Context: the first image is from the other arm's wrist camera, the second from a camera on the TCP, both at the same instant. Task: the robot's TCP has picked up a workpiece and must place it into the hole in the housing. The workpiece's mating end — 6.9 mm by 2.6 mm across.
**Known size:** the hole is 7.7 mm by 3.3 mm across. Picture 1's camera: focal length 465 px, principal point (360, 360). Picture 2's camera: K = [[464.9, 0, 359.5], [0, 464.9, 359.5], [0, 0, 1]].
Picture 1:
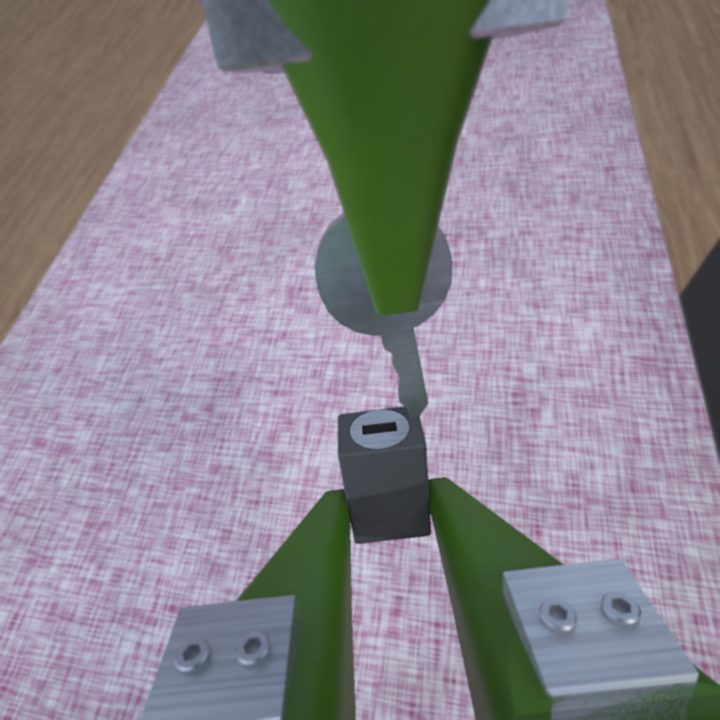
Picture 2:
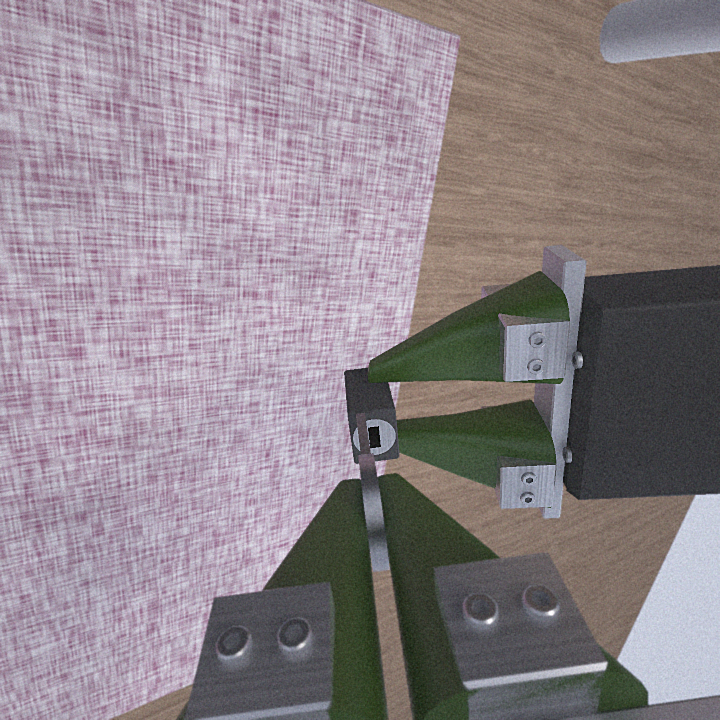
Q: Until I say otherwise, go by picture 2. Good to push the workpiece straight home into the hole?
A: No. Swing the workpiece's rear end 7° closer to the camera, pivoting on its tip. Shift the workpiece 3.1 mm right and 8.3 mm farther from the camera. Then slide it straight in.
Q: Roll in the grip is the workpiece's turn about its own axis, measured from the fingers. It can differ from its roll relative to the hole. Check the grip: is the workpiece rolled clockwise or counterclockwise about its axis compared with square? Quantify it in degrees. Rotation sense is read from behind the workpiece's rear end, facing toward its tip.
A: 0°
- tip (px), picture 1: (414, 413)
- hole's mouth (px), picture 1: (379, 428)
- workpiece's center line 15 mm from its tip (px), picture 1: (402, 358)
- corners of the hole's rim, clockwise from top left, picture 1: (361, 425), (395, 421), (397, 431), (362, 435)
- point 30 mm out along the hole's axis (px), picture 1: (364, 304)
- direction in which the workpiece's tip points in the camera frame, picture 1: [0.23, 0.82, 0.52]
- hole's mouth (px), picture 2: (374, 437)
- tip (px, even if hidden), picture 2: (360, 416)
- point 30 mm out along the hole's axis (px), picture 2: (386, 508)
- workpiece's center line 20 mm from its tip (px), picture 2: (367, 464)
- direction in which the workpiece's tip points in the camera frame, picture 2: [-0.08, -0.53, 0.85]
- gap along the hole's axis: 0.3 mm
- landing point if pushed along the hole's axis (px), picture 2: (360, 415)
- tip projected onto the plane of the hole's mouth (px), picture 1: (414, 414)
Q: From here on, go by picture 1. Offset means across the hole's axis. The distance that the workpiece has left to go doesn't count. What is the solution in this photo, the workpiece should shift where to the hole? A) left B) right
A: A
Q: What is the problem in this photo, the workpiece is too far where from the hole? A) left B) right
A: B
